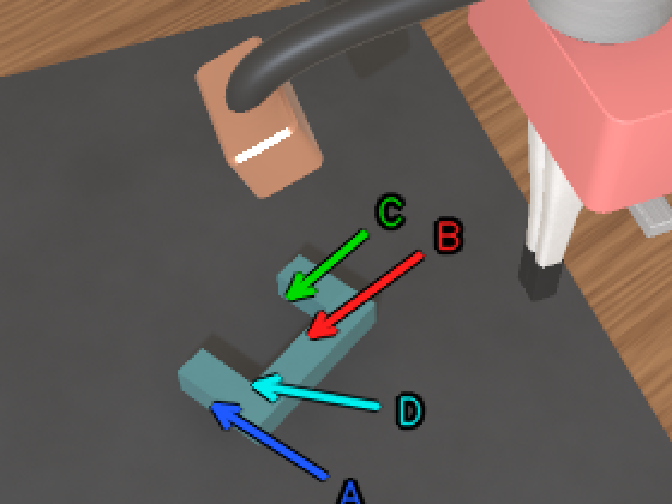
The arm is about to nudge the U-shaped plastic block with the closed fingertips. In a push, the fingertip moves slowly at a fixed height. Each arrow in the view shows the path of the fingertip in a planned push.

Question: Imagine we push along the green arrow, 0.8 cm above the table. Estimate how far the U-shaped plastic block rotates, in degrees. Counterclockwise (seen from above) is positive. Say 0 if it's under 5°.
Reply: 11
